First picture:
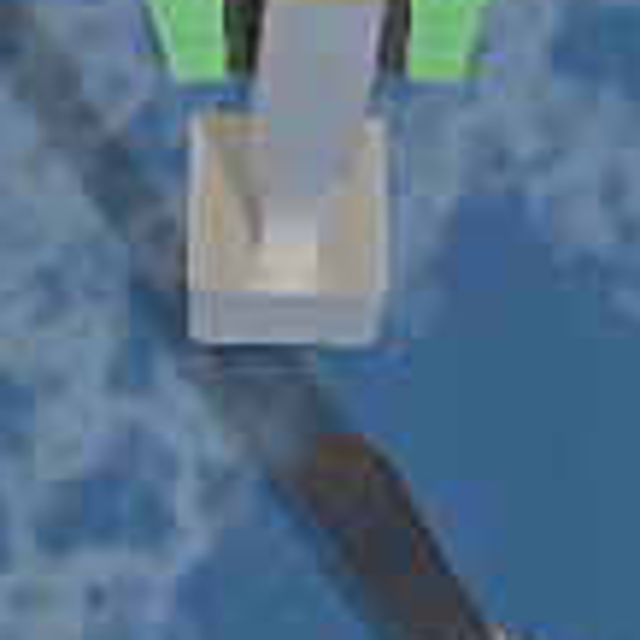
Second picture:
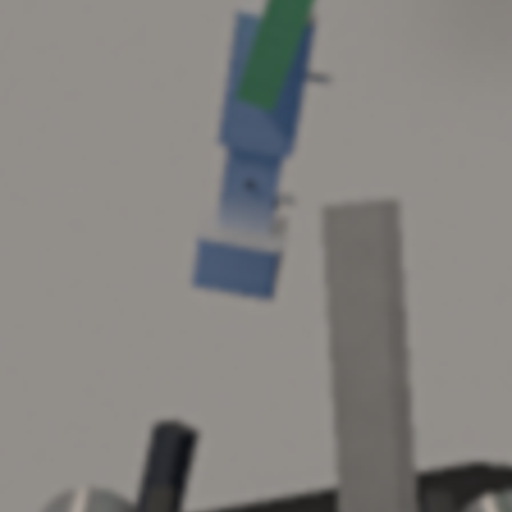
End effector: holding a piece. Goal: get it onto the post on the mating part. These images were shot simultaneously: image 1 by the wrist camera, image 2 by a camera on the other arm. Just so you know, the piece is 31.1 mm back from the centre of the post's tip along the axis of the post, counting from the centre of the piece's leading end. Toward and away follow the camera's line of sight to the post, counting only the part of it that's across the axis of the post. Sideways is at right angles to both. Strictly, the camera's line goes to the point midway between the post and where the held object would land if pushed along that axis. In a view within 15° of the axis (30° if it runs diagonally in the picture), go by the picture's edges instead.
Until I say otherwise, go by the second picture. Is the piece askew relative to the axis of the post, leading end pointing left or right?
Right
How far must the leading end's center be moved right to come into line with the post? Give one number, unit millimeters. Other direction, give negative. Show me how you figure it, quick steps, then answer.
Leading end at [236, 274], post at [176, 426]
Gap along the axis ≈ 31.1 mm
Pushed straight on, it lands at [199, 438]
Its miss has a component of 24.2 px right
Scale that way ≈ 5.49 px/mm
Offset = 24.2 / 5.49 = 4.4 mm
Answer: -4.4
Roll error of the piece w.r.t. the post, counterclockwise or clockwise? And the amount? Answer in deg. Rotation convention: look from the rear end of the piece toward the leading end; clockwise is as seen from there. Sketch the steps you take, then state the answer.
Across its leading end, its midline runs from [195, 266] to [277, 281]
Matched to the post, that would run from [205, 257] to [268, 291]
So it's rolled about 33° counterclockwise
Answer: Counterclockwise, 33 deg
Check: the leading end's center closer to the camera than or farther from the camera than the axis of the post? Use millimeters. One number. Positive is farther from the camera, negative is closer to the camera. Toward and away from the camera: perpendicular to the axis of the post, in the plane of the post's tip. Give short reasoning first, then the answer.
The second picture: leading end at [236, 274], post at [176, 426]
The first picture: leading end at [281, 258], post at [338, 467]
Let g be the gap along the axis, d the offset away from the second picture's camera, and s the offset to the right in the second picture
s ≈ 4.4 mm
In the second picture it looks 28.4 mm out along the axis: 0.95 g + 0.32 d = 28.4
In the first picture it looks 5.1 mm across the axis (right is positive): -0.89 d + 0.46 s = 5.1
Solving: g = 31.1 mm, d = -3.5 mm
Answer: -3.5
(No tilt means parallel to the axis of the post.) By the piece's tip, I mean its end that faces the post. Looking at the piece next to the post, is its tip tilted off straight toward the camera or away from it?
Its tip is tilted off away from the camera.
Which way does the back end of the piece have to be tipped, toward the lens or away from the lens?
Away from the lens
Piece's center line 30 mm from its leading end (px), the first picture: [305, 69]
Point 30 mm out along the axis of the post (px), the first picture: [244, 322]
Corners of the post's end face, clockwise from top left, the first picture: [327, 423], [384, 452], [348, 511], [291, 481]
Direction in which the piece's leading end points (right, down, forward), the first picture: [-0.07, 0.44, 0.90]
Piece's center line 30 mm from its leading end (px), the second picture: [261, 119]
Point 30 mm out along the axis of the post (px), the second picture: [211, 270]
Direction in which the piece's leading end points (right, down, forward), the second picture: [-0.15, 0.85, 0.50]
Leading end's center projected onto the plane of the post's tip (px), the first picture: [373, 415]
